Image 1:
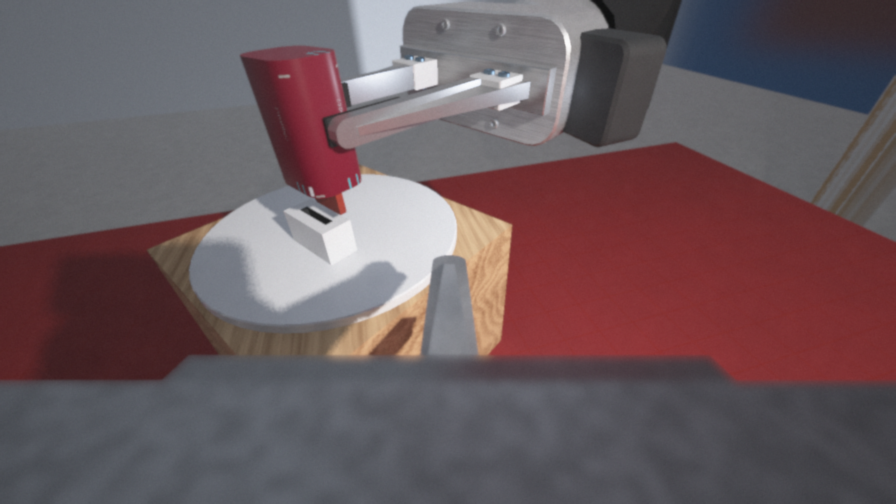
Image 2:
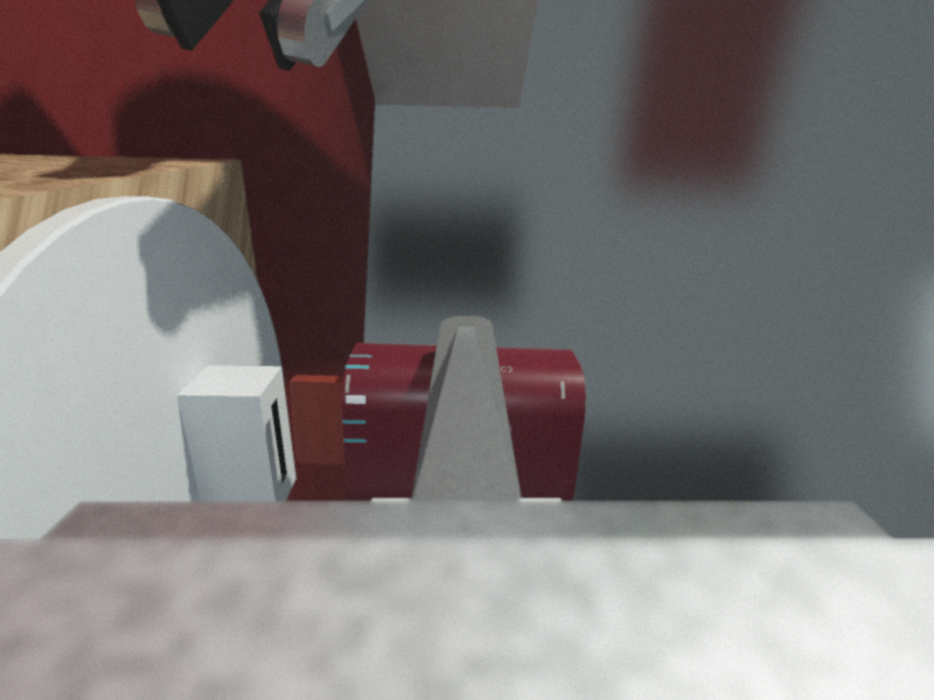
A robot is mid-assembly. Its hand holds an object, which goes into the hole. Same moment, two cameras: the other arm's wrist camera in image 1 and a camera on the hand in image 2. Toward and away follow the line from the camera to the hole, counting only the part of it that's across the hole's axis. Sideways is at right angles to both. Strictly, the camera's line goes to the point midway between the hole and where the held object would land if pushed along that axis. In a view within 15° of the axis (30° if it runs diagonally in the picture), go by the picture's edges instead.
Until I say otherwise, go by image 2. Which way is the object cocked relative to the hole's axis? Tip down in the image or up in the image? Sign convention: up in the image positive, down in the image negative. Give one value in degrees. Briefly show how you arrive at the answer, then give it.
Tip at (294, 419)
50 mm back along its center line: (531, 426)
If it were straight, that would be at (532, 423)
The difference has a component of 3.2 px down in the image
At about 4.75 px/mm, that's 3.2 / 4.75 = 0.7 mm
Its back end leans asin(0.7 / 50) = 1° that way, so its tip points up in the image
Answer: 1

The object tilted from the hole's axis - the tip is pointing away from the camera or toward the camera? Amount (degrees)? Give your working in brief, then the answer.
Tip at (294, 419)
50 mm back along its center line: (531, 426)
If it were straight, that would be at (532, 423)
The difference has a component of 0.6 px away from the camera
At about 0.66 px/mm, that's 0.6 / 0.66 = 0.9 mm
Its back end leans asin(0.9 / 50) = 1° that way, so its tip points toward the camera
Answer: 1° toward

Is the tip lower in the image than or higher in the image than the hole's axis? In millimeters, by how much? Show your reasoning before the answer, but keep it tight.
Tip at (294, 419), hole at (279, 441)
Gap along the axis ≈ 5.3 mm
Pushed straight in, it lands at (269, 419)
Its miss has a component of 22.0 px up in the image
Scale that way ≈ 4.68 px/mm
Offset = 22.0 / 4.68 = 4.7 mm
Answer: 4.7 mm higher

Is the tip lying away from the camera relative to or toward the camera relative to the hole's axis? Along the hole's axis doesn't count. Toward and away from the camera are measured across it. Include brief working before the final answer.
Image 2: tip at (294, 419), hole at (279, 441)
Image 1: tip at (331, 207), hole at (315, 215)
Let g be the gap along the axis, d the offset away from image 2's camera, and s the offset downward in image 2
s ≈ -4.7 mm
In image 2 it looks 2.7 mm out along the axis: 0.95 g + 0.31 d + 0.01 s = 2.7
In image 1 it looks 6.8 mm across the axis (right is positive): -0.99 d + 0.12 s = 6.8
Solving: g = 5.3 mm, d = -7.4 mm
Answer: toward

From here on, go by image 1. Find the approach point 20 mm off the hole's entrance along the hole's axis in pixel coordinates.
(303, 173)

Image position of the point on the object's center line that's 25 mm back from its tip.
(314, 149)

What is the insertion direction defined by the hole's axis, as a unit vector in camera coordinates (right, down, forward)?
[0.03, 0.79, 0.62]

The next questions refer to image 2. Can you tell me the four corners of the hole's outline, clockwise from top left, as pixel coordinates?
(276, 397), (287, 473), (282, 484), (270, 406)

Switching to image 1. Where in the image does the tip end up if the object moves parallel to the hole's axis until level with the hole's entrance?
(333, 217)

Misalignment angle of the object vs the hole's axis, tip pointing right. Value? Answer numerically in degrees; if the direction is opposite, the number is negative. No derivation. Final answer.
1

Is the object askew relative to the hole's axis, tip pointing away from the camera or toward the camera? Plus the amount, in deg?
1° toward
